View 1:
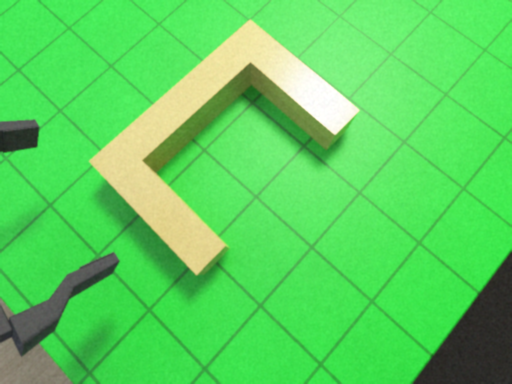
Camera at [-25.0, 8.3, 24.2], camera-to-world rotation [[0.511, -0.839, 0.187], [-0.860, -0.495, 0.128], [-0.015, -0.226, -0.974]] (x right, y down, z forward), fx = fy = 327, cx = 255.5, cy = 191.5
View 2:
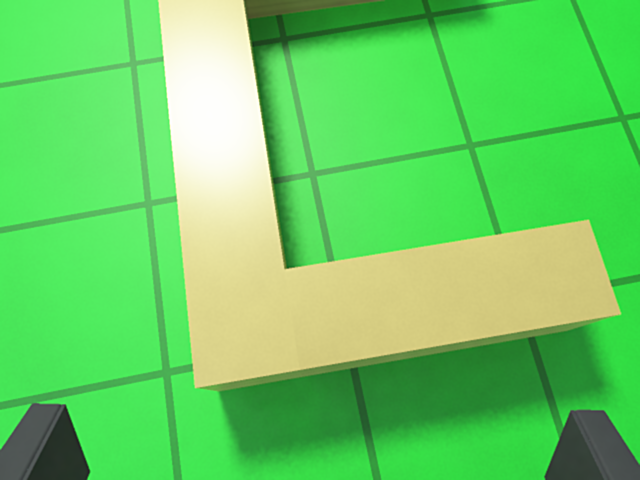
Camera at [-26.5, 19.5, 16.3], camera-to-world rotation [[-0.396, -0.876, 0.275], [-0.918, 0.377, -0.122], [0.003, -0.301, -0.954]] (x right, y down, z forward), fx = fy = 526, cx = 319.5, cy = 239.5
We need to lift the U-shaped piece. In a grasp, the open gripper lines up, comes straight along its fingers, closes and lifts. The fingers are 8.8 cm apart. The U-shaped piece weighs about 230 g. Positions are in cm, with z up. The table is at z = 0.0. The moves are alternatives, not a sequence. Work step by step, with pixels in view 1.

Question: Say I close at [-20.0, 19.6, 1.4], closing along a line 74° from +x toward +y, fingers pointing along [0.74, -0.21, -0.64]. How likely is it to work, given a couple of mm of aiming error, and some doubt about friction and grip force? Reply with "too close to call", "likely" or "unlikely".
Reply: Open fingertips: [129, 92] and [203, 171]
Their height above the table: 1.4 cm
Way in: a finger hits the U-shaped piece at [165, 205].
Answer: unlikely

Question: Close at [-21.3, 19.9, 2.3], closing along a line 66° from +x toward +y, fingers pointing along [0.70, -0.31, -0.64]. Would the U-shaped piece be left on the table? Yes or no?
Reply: Open fingertips: [117, 93] and [180, 187]
Their height above the table: 2.3 cm
Way in: a finger hits the U-shaped piece at [152, 210].
Answer: Yes
